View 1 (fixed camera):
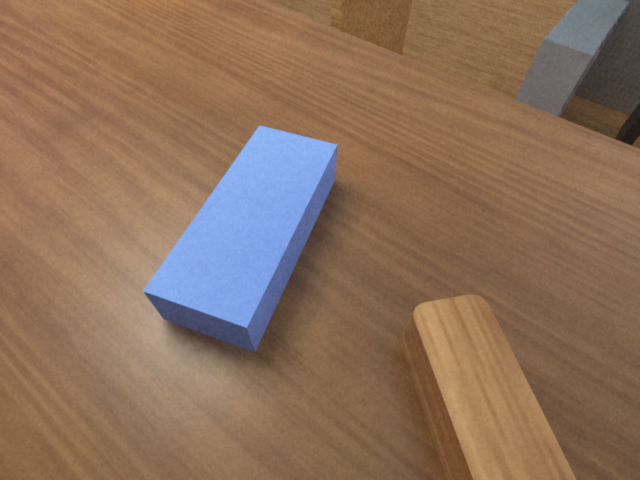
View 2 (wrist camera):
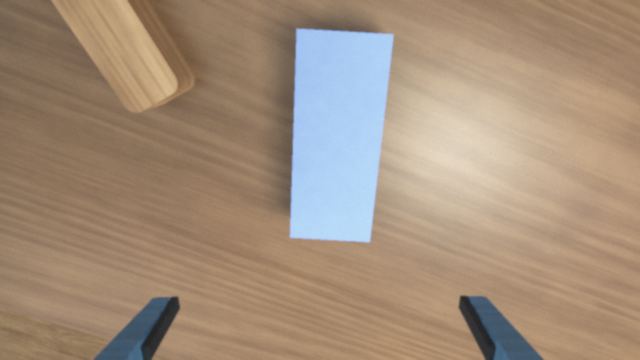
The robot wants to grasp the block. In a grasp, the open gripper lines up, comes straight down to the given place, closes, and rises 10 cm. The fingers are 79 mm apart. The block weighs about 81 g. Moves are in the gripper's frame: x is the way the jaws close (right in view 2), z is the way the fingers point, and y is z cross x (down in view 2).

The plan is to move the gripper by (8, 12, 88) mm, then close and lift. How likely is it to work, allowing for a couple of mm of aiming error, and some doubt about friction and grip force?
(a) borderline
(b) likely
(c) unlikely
b

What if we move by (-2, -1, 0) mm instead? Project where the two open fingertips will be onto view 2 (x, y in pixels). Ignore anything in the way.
(171, 298) and (451, 297)

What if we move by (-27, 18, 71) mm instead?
(185, 236) and (347, 235)

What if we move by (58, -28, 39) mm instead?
(370, 164) and (595, 161)
